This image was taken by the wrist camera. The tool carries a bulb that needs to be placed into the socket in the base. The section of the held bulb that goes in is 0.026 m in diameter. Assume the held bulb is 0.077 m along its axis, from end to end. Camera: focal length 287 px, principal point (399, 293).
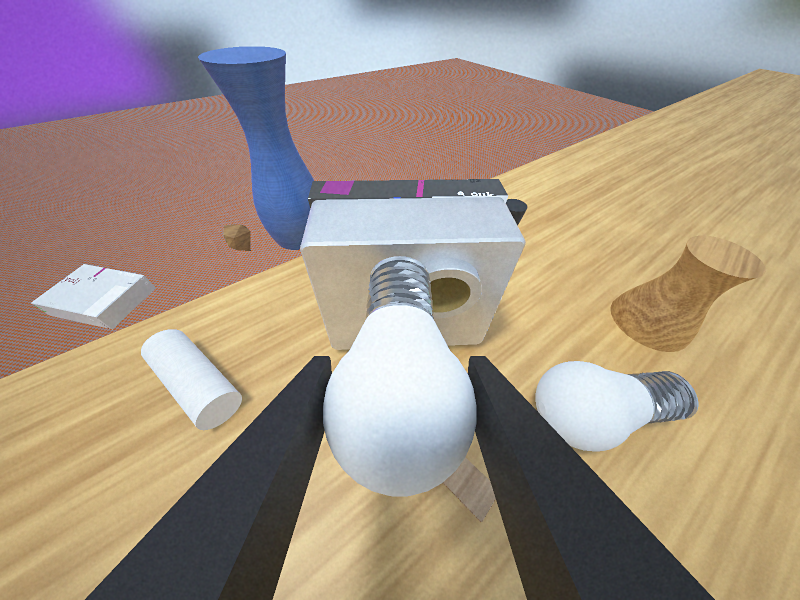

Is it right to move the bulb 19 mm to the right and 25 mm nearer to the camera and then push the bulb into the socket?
No. That move goes the wrong way. Tilt the bulb's tail end 3° to the right, pivoting on its leading end. Move the bulb 19 mm to the right and 25 mm further from the camera. Then slide it straight in.
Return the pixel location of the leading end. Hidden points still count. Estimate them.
(399, 277)
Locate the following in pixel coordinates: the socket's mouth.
(443, 296)
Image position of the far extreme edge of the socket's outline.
(444, 312)
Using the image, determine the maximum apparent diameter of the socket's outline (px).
54
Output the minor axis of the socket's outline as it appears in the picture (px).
34
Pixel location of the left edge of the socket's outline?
(417, 300)
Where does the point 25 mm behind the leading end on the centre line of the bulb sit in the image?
(399, 325)
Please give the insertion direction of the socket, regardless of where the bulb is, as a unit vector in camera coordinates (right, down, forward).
[-0.05, -0.76, 0.65]
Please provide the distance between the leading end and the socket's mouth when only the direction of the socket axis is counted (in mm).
7
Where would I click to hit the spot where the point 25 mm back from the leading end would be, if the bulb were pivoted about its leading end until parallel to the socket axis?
(403, 325)
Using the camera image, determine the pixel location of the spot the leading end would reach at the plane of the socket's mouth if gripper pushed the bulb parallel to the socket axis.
(398, 266)
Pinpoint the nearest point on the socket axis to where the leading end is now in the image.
(445, 307)
